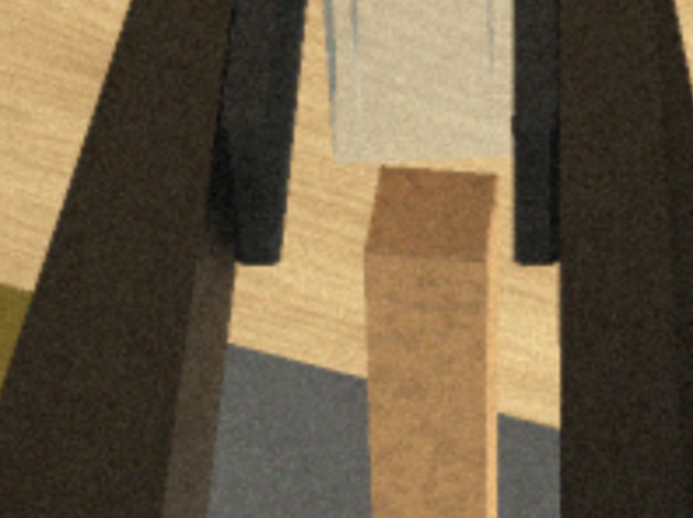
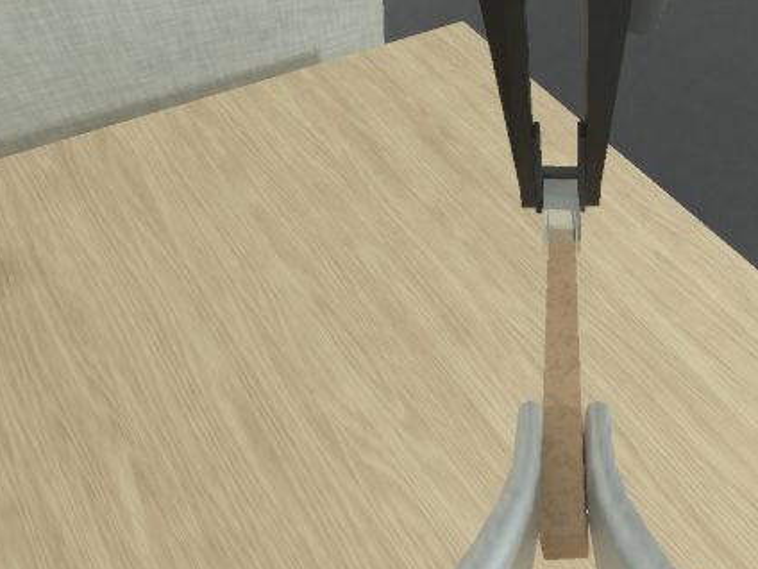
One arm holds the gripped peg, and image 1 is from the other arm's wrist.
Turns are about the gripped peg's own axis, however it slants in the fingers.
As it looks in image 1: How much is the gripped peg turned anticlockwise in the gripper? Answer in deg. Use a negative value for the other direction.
-6

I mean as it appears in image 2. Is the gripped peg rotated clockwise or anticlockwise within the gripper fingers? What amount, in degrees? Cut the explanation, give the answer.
6 deg anticlockwise

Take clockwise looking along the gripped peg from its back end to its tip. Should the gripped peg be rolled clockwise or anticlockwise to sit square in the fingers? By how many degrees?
6 deg clockwise
